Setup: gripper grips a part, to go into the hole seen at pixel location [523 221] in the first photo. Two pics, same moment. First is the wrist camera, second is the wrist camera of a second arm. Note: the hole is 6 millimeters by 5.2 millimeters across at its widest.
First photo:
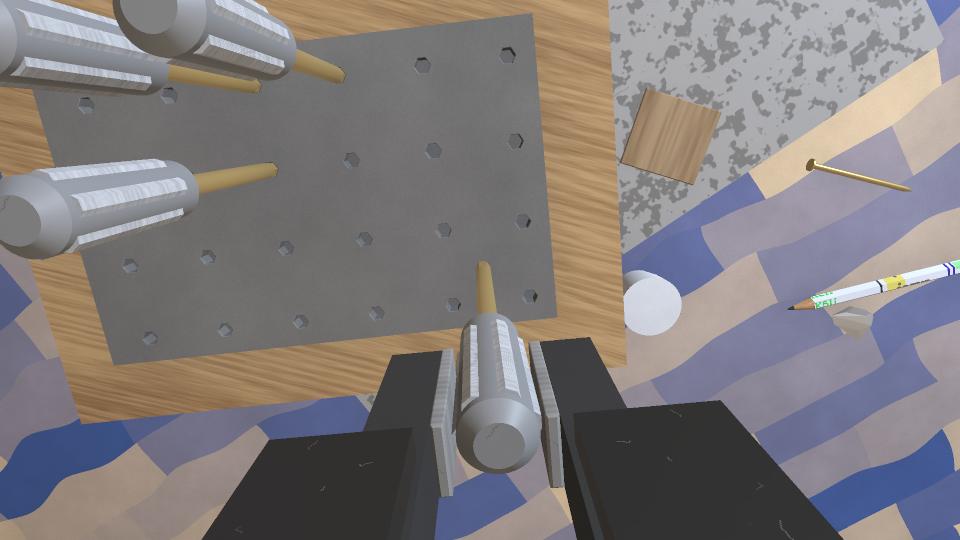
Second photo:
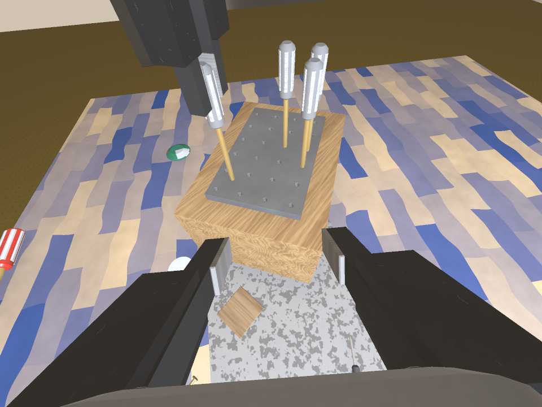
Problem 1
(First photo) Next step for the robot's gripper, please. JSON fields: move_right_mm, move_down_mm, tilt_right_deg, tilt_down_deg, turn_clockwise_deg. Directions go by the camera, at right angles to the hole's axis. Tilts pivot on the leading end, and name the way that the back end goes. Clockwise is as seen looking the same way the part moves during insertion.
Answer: {"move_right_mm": 15.4, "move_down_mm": -17.2, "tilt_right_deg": -1, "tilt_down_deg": 0, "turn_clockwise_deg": -1}
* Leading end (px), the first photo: [483, 267]
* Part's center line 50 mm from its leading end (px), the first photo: [486, 307]
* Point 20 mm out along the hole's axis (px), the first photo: [527, 231]
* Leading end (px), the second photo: [232, 179]
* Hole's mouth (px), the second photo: [239, 194]
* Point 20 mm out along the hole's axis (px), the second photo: [236, 182]
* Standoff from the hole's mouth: 2.7 mm
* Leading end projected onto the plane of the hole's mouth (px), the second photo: [233, 180]
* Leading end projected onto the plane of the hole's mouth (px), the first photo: [482, 265]

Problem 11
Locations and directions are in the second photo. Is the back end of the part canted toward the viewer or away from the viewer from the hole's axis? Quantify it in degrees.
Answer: 0°
